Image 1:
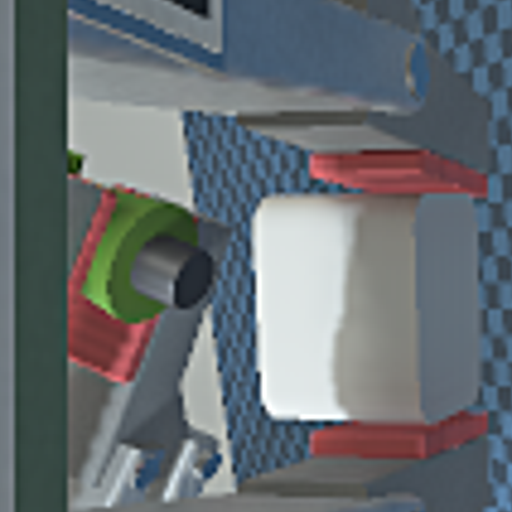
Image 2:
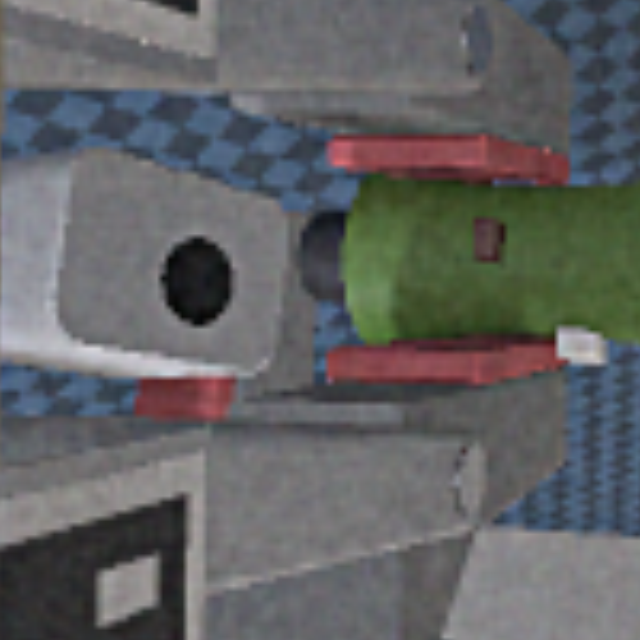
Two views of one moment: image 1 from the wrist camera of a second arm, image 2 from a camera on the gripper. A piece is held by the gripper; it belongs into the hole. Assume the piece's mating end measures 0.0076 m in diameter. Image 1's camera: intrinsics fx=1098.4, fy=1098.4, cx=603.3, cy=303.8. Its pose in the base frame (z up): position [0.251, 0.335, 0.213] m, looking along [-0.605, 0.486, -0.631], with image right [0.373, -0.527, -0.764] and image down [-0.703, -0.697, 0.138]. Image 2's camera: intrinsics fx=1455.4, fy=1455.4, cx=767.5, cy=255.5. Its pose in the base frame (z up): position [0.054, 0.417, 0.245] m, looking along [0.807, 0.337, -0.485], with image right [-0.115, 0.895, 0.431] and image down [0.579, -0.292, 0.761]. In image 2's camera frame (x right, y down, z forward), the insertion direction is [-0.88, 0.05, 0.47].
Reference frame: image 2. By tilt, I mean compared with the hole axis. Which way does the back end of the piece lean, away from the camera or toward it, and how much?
Away from the camera, 20.1 degrees.
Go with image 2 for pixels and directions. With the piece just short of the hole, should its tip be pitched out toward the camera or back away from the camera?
Back away from the camera
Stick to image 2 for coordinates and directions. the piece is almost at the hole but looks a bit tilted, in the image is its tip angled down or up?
its tip is angled up.
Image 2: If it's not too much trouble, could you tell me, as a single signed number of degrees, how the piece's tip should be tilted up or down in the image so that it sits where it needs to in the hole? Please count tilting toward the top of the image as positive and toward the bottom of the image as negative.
-4.4°
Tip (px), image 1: (194, 280)
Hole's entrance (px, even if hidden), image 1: (291, 286)
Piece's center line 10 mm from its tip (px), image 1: (124, 251)
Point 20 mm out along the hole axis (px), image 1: (138, 286)
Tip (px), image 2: (317, 256)
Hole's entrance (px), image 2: (198, 281)
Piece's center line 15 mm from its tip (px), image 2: (488, 259)
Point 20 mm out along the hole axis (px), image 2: (367, 271)
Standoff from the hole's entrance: 14 mm
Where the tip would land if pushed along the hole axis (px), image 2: (205, 264)
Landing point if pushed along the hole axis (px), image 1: (299, 281)
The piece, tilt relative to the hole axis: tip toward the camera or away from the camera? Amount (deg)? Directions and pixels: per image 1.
Away, 1.3°
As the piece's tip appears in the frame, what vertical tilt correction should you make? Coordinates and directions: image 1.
Tip tilted up
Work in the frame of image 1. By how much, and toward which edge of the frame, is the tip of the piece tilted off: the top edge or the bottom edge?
20.5° toward the bottom edge
